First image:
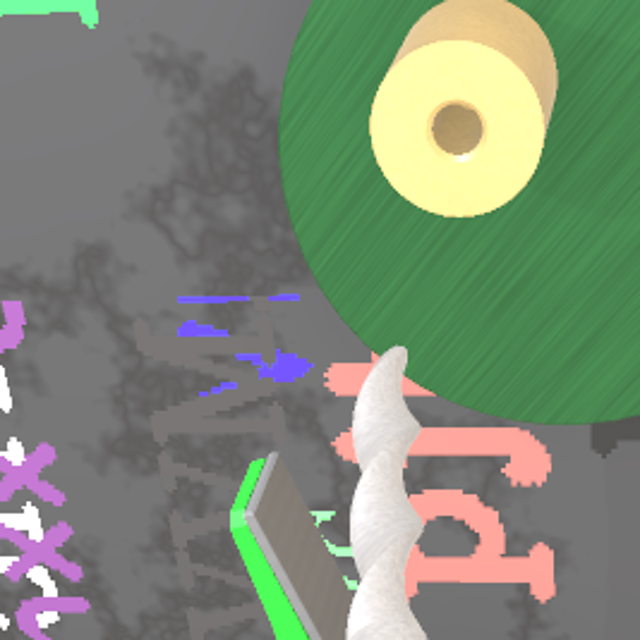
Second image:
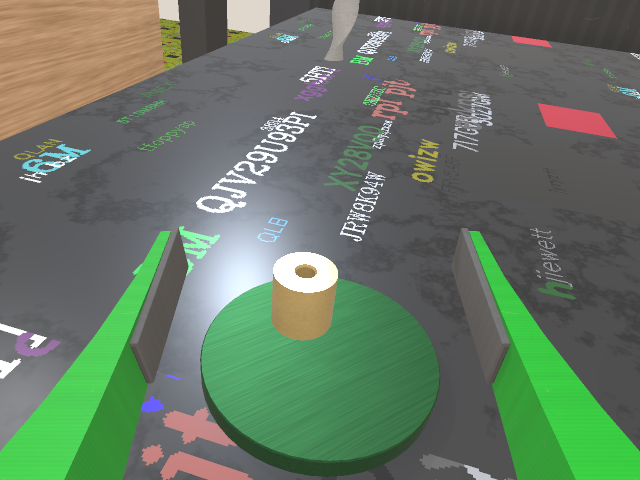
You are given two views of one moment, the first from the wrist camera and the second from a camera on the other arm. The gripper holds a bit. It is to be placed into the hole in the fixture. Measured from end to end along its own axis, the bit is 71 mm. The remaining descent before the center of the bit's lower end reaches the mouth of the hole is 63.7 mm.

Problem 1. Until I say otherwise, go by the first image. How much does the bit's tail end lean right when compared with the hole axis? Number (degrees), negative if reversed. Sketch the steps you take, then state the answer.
Leading end at (387, 372)
30 mm back along its center line: (387, 574)
If it were straight, that would be at (321, 551)
The difference has a component of 69.3 px right
At about 13.84 px/mm, that's 69.3 / 13.84 = 5.0 mm
Its tail end leans asin(5.0 / 30) = 10° that way, so its leading end points left
Final answer: 10
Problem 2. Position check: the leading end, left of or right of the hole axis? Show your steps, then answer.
Leading end at (387, 372), hole at (456, 131)
Gap along the axis ≈ 63.7 mm
Pushed straight in, it lands at (473, 134)
Its miss has a component of 16.8 px right
Scale that way ≈ 8.69 px/mm
Offset = 16.8 / 8.69 = 1.9 mm
Final answer: Right
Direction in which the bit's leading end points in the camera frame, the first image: [0.00, -0.66, 0.75]
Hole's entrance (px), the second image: (305, 271)
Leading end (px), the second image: (333, 58)
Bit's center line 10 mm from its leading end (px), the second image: (344, 13)
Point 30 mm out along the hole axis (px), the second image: (314, 185)
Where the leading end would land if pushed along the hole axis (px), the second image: (311, 273)
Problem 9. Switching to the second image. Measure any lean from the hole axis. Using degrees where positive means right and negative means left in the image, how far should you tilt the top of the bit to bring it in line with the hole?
-7°
